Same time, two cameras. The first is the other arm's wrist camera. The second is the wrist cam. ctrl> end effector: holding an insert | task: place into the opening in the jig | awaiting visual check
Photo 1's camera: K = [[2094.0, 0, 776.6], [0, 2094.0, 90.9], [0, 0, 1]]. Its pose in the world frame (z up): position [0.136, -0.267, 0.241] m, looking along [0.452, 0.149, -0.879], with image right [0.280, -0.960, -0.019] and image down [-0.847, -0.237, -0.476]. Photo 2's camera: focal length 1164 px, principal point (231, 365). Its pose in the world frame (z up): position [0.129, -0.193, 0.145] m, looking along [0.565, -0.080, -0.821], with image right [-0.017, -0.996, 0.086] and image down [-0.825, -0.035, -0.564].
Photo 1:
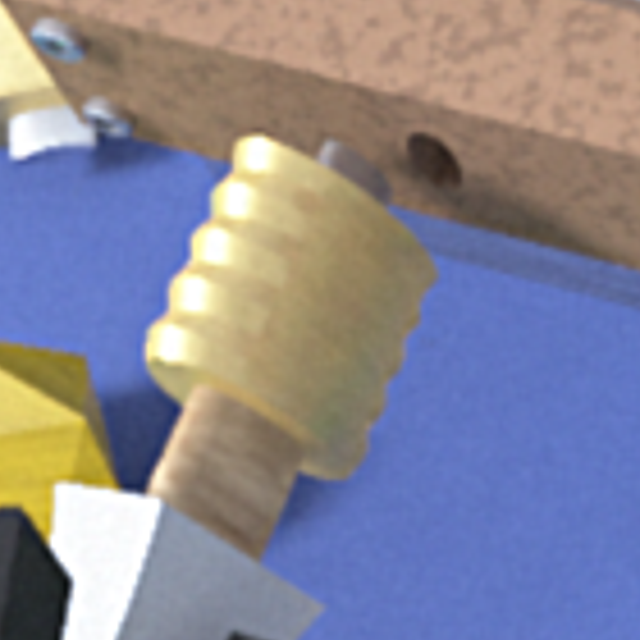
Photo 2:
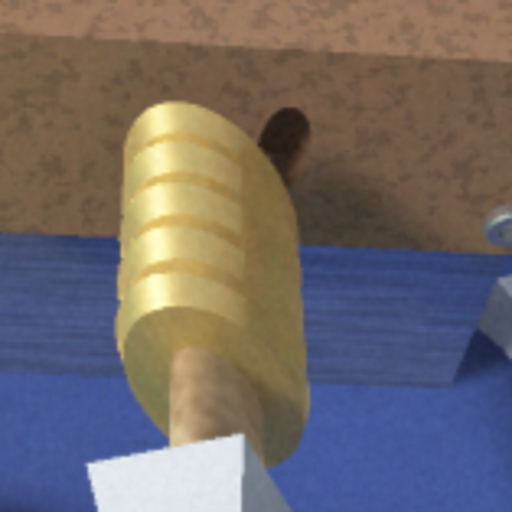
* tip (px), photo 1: (361, 167)
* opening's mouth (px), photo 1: (434, 161)
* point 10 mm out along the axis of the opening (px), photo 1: (397, 253)
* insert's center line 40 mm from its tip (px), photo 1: (191, 560)
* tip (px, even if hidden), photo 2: (214, 169)
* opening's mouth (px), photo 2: (283, 151)
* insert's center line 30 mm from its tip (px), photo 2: (218, 429)
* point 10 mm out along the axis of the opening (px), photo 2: (287, 227)
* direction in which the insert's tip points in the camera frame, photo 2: [-0.02, -0.82, 0.58]
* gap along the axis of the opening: 0.23 cm
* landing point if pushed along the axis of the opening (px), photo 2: (214, 152)
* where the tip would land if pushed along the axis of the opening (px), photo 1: (369, 147)

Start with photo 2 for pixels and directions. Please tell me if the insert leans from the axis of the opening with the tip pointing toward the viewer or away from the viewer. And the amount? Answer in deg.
away, 1°

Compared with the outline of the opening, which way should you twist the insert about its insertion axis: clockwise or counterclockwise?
Twist it clockwise.

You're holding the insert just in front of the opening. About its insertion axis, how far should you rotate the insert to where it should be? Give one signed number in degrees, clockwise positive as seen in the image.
+23°

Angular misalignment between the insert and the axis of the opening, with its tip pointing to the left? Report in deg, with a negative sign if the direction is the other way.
0

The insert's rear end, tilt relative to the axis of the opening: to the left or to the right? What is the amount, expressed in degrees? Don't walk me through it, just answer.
0°

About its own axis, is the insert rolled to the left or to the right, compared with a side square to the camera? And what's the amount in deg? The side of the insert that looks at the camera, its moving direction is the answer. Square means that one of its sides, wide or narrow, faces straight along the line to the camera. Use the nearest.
left, 19°

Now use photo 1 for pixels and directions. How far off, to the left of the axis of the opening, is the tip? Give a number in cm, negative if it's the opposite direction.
0.62
